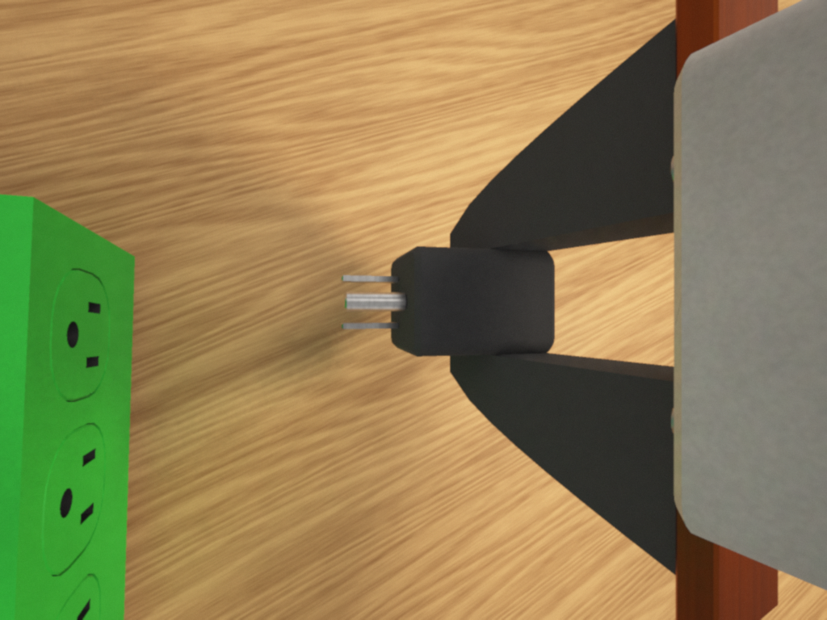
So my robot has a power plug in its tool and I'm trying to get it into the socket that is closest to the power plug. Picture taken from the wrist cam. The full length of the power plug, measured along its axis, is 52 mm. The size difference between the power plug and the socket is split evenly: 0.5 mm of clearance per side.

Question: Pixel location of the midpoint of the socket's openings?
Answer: [84, 334]
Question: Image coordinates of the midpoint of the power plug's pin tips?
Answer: [342, 302]
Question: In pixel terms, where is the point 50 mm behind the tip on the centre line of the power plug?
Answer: [518, 302]
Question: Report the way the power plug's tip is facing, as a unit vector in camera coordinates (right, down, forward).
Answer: [-0.97, 0.00, -0.24]
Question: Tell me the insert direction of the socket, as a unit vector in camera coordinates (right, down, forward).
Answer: [-0.95, -0.01, -0.32]
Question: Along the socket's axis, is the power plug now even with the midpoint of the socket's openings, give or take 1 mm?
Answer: No
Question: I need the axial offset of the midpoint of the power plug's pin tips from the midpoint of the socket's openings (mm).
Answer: 57.2 mm
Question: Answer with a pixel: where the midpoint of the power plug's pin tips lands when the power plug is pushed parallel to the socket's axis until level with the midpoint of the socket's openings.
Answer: [77, 297]
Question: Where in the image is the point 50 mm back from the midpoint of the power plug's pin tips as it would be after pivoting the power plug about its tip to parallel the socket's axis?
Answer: [510, 304]
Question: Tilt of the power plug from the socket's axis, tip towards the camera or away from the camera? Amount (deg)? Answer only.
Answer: Away, 5°
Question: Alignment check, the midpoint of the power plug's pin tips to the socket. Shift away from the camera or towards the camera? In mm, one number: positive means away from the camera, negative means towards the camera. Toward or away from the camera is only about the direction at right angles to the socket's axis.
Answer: 3.8
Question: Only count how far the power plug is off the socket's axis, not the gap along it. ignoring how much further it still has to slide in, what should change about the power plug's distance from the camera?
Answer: make it farther
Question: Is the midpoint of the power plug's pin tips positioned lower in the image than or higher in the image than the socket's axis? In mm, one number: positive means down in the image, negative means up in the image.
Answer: -8.1
